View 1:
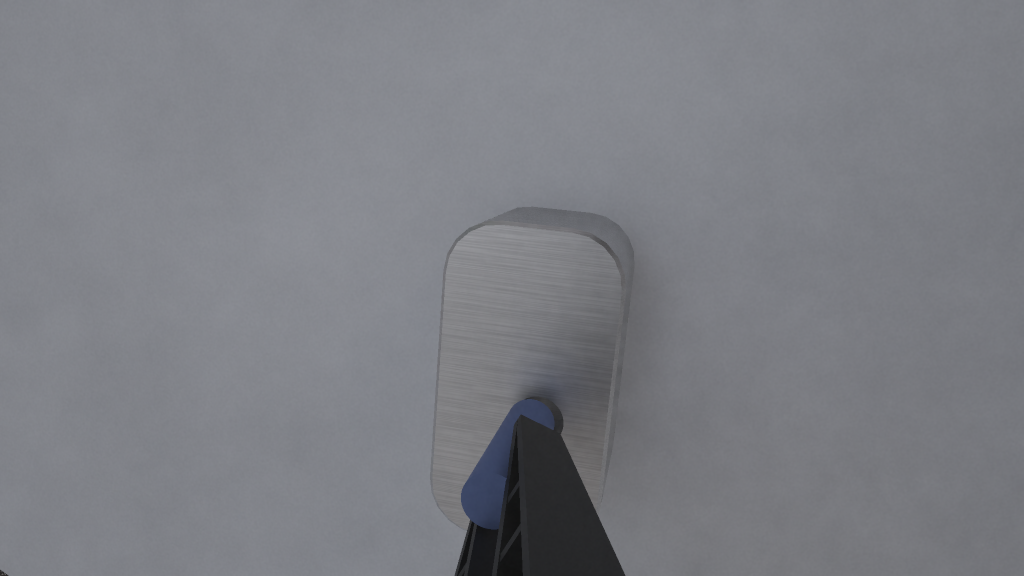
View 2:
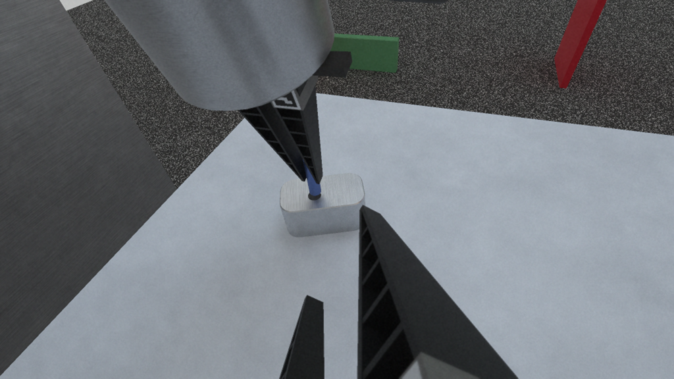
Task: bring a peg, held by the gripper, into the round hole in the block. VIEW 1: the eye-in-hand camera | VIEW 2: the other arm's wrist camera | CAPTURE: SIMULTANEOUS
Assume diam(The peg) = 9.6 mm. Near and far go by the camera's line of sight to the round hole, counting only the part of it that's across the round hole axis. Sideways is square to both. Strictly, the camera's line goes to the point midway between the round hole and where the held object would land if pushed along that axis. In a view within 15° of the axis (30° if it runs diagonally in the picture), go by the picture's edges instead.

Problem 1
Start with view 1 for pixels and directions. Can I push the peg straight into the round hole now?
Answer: Not yet. Move the peg 1.2 mm right and 0.9 mm to the far side. Then push it straight in.
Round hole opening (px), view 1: [537, 421]
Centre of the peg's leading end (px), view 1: [530, 421]
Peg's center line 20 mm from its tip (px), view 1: [509, 463]
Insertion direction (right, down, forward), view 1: [0.21, -0.19, 0.96]
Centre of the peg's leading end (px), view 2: [315, 191]
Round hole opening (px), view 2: [314, 195]
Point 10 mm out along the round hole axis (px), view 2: [312, 186]
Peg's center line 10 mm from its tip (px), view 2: [313, 182]
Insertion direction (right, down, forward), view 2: [0.08, 0.70, 0.71]
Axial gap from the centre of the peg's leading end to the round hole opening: 3.9 mm
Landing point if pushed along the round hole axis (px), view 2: [316, 194]
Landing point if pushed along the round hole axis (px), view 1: [534, 415]
